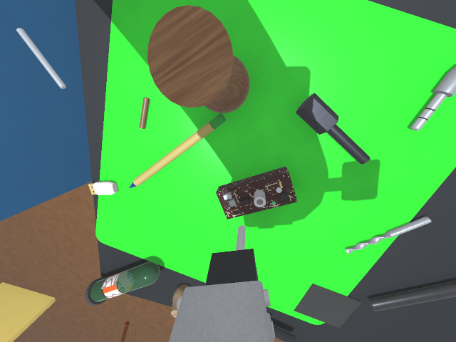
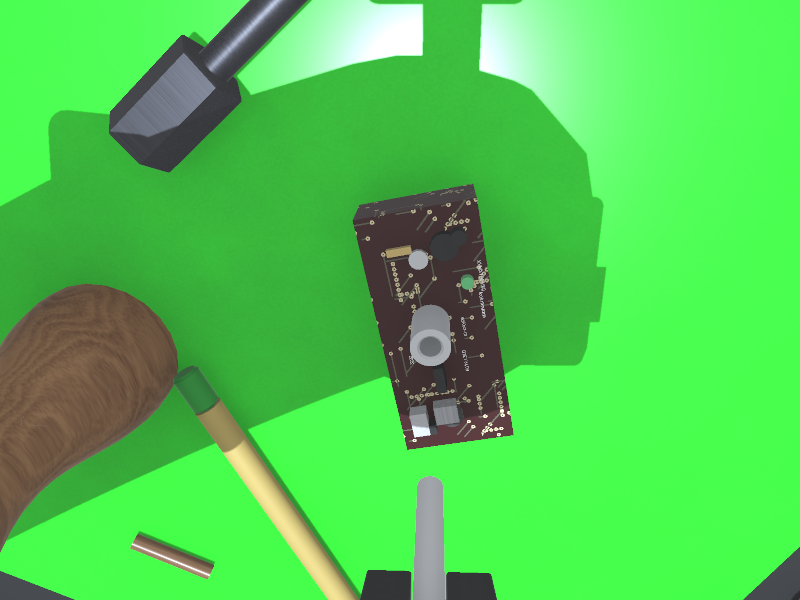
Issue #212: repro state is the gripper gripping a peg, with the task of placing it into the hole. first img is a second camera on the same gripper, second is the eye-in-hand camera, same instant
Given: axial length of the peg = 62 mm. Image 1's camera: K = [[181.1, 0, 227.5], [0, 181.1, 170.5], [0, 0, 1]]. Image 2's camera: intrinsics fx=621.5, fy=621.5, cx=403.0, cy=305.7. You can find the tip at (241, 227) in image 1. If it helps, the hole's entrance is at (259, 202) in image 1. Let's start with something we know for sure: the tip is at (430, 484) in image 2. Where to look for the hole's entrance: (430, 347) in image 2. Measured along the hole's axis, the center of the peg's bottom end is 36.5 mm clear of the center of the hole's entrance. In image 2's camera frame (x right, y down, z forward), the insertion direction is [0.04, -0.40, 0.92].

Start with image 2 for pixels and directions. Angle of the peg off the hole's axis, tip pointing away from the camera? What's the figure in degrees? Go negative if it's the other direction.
2
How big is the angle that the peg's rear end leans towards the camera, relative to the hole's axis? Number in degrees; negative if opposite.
2
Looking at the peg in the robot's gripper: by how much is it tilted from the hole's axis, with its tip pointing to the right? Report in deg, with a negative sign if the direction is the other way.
0
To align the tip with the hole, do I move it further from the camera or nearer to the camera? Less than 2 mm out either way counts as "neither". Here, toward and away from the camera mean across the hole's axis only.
nearer
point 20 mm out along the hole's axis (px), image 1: (260, 214)
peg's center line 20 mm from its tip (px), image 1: (240, 246)
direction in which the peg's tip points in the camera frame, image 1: [0.12, -0.31, 0.94]
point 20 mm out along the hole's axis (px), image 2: (430, 388)
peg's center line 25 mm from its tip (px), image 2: (429, 575)
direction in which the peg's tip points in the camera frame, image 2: [0.05, -0.38, 0.93]
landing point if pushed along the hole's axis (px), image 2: (430, 394)
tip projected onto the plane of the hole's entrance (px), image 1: (244, 203)
